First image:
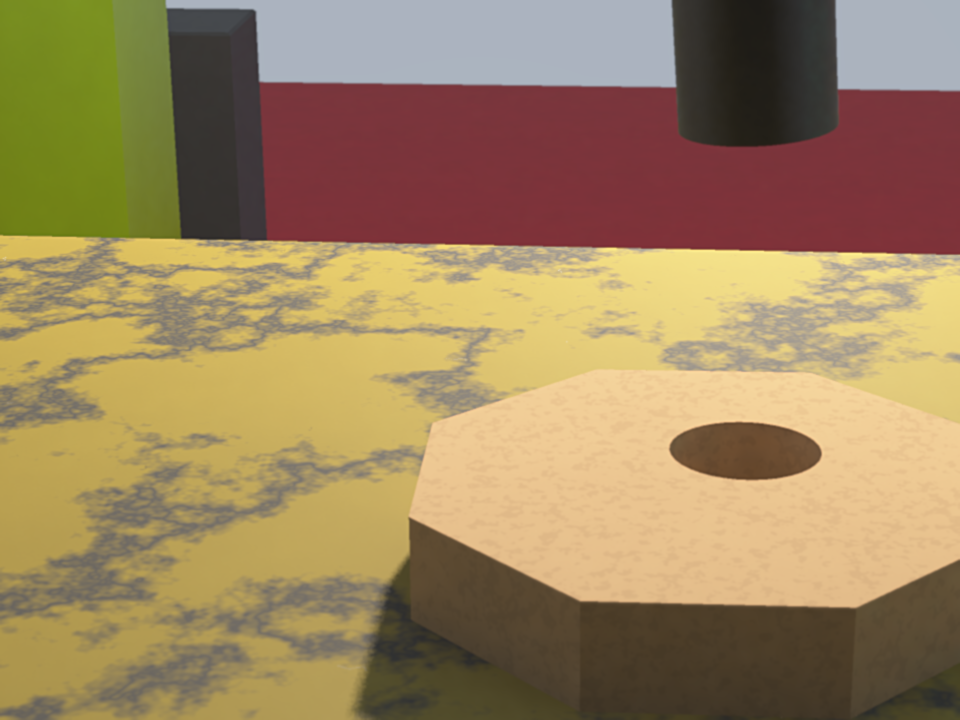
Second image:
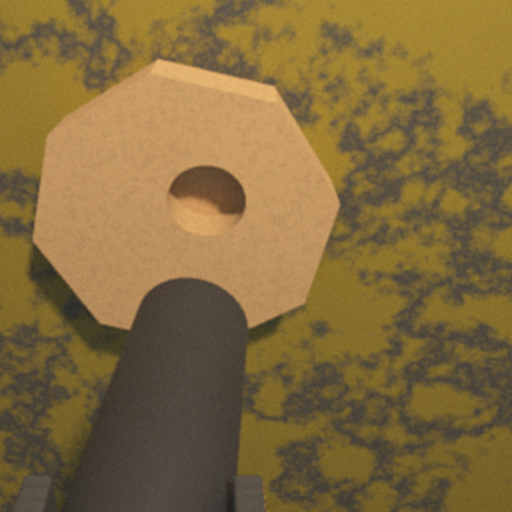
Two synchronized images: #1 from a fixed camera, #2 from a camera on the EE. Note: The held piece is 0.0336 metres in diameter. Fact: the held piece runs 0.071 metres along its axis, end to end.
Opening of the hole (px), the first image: (745, 450)
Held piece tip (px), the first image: (758, 126)
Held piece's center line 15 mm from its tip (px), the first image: (755, 56)
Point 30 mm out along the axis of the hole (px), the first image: (749, 323)
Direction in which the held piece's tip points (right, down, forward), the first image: [0.08, 0.94, 0.34]
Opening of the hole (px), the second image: (206, 201)
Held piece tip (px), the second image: (191, 325)
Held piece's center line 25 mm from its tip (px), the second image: (176, 392)
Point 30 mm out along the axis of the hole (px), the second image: (201, 239)
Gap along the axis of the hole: 74.3 mm
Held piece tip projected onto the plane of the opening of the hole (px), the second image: (206, 204)
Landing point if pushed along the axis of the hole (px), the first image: (746, 452)
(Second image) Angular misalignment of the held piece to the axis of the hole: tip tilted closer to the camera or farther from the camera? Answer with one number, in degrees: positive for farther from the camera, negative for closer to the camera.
1
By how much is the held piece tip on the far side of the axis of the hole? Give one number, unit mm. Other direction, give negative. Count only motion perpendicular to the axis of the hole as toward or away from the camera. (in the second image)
1.5
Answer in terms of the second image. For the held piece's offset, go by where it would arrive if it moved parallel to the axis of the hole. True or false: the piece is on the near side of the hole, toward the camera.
False
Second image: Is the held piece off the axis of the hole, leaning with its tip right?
Yes
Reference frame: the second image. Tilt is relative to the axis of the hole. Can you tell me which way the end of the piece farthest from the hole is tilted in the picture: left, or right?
Left
